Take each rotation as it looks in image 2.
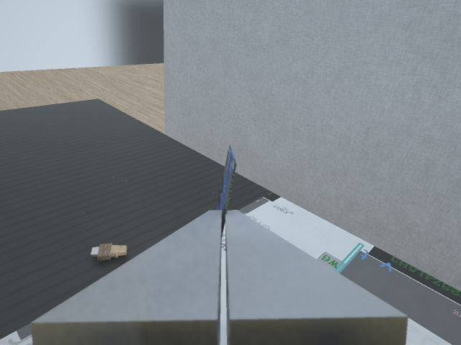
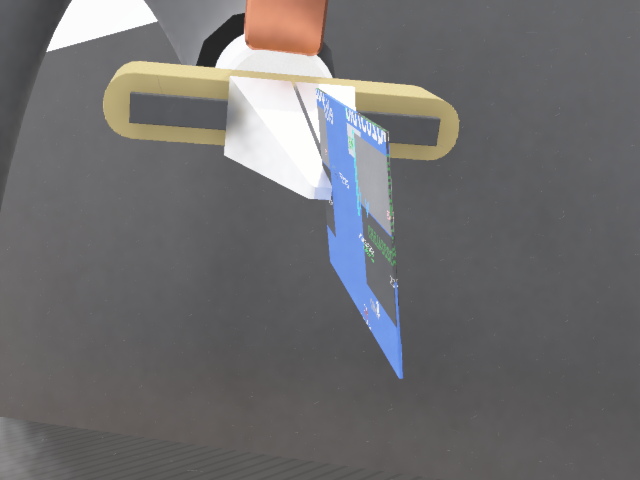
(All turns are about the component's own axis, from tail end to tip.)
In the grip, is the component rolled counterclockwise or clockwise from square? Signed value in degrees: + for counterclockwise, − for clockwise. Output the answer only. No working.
11
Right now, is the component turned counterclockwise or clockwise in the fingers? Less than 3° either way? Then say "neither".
Counterclockwise
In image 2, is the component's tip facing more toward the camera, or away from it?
Toward
